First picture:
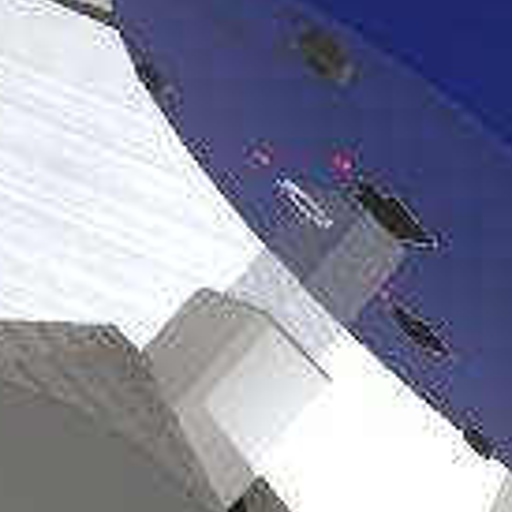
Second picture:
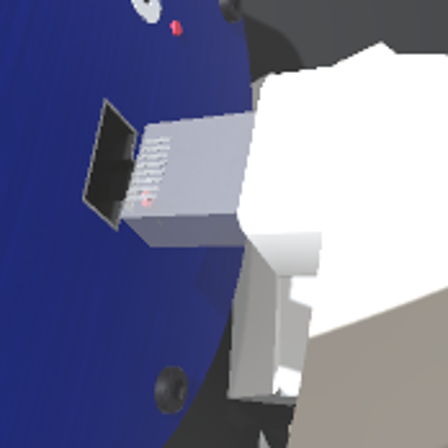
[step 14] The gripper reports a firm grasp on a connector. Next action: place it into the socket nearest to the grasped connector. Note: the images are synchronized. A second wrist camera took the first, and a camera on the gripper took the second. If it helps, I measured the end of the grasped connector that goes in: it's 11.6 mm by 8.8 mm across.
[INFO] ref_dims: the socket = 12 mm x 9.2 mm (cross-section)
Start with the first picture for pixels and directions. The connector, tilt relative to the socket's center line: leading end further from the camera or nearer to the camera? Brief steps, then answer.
If it were straight, the connector would be seen about 76° from end-on
It's seen about 74° from end-on
Its tail end leans 76 - 74 = 2° nearer to the camera, so its leading end points further from the camera
So: further
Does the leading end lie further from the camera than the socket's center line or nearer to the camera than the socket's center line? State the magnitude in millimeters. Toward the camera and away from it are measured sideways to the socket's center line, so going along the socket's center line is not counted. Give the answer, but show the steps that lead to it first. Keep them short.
The first picture: leading end at (361, 225), socket at (391, 218)
The second picture: leading end at (146, 185), socket at (111, 164)
Let g be the gap along the axis, d the offset away from the first picture's camera, and s the offset to the right in the first picture
s ≈ -1.8 mm
In the first picture it looks 2.7 mm out along the axis: 0.96 g + 0.26 d = 2.7
In the second picture it looks 2.7 mm across the axis (down is positive): -0.98 d - 0.18 s = 2.7
Solving: g = 3.5 mm, d = -2.4 mm
So: 2.4 mm nearer
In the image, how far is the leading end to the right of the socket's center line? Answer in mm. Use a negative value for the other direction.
-1.8
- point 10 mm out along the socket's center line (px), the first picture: (328, 285)
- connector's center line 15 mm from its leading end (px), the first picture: (267, 333)
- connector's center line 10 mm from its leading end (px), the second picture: (228, 180)
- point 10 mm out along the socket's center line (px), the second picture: (192, 155)
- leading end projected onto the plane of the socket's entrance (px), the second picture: (120, 188)
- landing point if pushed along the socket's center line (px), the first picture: (383, 201)
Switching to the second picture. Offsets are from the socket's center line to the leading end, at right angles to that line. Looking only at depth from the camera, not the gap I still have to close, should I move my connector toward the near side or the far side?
Toward the near side.
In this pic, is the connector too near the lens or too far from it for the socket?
Too far
